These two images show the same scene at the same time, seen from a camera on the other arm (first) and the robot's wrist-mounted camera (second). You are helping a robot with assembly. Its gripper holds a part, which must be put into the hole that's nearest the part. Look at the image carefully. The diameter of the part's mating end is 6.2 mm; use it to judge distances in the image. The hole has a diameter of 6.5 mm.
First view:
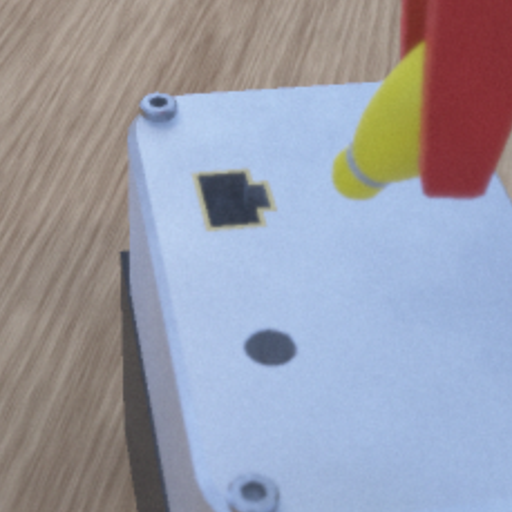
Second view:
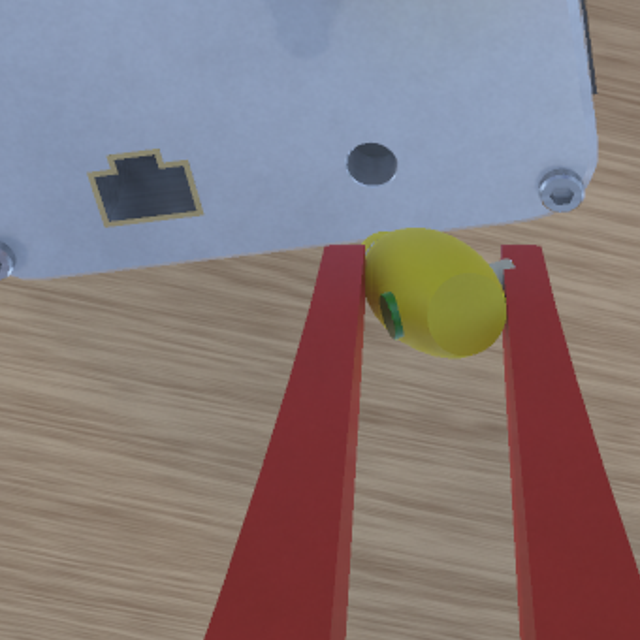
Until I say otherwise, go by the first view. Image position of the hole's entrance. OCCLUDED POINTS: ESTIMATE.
(270, 346)

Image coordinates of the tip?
(348, 181)

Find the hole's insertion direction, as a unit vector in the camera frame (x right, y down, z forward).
[-0.06, 0.76, 0.65]

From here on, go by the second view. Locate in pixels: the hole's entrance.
(371, 165)

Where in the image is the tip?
(379, 256)

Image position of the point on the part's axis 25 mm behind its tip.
(451, 303)

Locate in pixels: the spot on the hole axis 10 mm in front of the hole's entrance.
(365, 208)

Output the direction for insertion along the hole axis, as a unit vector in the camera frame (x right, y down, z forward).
[0.04, -0.46, 0.89]

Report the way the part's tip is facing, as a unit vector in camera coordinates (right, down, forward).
[-0.30, -0.03, 0.95]

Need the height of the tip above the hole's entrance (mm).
29.4 mm

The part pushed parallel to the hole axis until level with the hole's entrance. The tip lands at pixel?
(396, 120)

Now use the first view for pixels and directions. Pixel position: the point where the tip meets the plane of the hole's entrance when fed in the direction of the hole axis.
(326, 366)

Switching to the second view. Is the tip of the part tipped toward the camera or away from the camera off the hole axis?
away

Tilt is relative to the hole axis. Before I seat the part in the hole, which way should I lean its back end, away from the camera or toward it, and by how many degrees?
Away from the camera, by 28 degrees.

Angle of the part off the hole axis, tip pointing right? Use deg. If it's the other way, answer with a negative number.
-16

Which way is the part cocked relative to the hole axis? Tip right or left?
left

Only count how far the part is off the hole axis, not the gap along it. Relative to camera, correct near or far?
Far

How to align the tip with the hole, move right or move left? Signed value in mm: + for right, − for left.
-2.4
